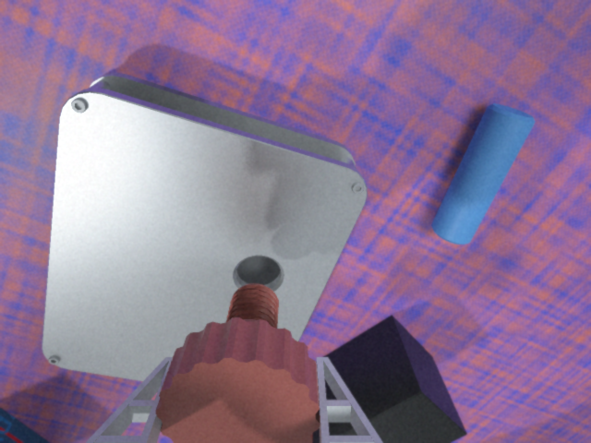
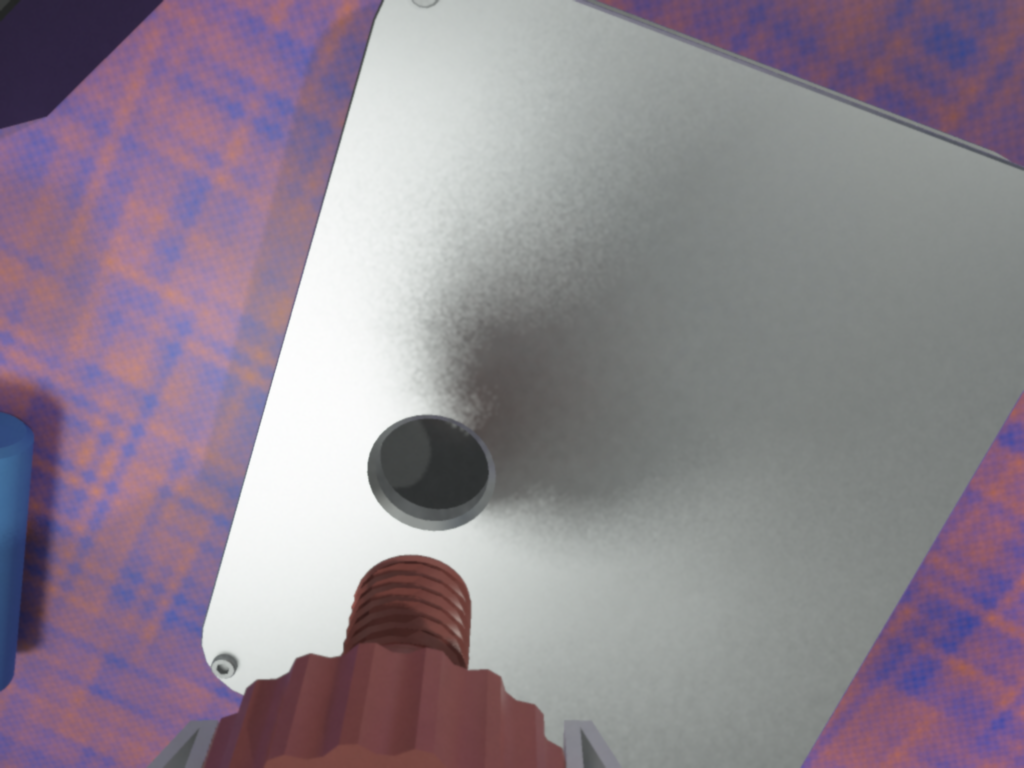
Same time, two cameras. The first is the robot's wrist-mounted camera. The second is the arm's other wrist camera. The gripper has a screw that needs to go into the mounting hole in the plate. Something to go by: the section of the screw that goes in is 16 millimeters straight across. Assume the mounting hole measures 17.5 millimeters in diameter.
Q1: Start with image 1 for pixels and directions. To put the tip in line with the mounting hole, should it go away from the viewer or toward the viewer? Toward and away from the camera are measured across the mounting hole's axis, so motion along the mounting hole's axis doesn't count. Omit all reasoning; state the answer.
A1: away
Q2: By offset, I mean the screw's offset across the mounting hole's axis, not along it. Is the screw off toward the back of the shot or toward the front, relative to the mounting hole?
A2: Toward the front
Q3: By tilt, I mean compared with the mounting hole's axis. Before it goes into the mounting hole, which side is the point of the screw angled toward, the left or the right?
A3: It's angled toward the right.
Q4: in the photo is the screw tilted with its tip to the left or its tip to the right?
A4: right
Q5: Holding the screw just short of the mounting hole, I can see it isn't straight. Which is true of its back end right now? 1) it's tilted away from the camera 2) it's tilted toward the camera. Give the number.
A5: 2
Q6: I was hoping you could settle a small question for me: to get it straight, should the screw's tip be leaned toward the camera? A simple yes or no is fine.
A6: Yes
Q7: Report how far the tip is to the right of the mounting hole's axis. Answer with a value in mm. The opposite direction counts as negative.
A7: -1.2
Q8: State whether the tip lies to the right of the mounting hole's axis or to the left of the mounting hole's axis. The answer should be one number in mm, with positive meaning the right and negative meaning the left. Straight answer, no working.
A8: -1.2
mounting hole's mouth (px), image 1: [258, 276]
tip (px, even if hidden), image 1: [255, 302]
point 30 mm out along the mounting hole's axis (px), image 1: [258, 333]
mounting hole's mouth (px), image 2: [430, 474]
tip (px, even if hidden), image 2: [413, 599]
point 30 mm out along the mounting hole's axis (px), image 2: [396, 581]
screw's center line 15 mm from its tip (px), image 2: [403, 677]
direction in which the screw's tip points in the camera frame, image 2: [0.00, -0.44, 0.90]
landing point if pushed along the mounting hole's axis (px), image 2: [437, 516]
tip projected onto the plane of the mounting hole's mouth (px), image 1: [255, 261]
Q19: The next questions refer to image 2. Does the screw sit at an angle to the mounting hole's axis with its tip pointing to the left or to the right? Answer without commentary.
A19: left
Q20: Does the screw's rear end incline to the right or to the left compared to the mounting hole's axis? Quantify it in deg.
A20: 5° right
